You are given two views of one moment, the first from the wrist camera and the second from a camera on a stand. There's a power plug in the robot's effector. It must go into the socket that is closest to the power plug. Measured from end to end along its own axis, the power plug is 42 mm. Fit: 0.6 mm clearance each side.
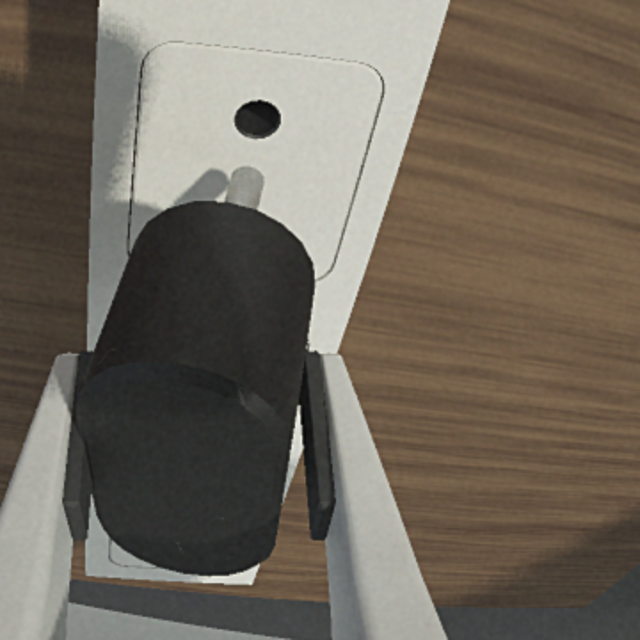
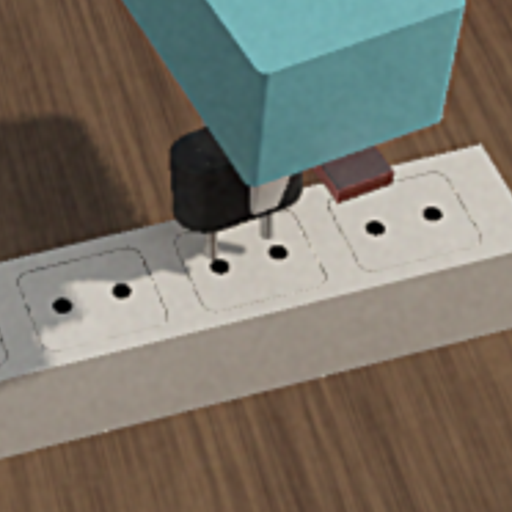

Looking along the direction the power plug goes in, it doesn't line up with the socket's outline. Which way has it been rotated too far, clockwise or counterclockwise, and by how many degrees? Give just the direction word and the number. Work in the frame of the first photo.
counterclockwise 6

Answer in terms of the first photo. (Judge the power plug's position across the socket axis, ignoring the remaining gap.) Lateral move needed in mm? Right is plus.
1 mm

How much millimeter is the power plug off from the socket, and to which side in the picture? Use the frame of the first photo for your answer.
1 mm to the left

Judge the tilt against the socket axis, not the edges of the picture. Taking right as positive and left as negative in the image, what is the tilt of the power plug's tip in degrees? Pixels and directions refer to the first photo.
11°

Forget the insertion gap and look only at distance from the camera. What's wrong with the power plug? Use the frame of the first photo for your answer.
Too far from the camera.

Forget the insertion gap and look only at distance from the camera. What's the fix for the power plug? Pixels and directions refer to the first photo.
Move it toward the camera.

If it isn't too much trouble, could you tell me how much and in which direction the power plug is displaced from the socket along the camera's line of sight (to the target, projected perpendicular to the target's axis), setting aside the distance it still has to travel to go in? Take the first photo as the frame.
4 mm away from the camera
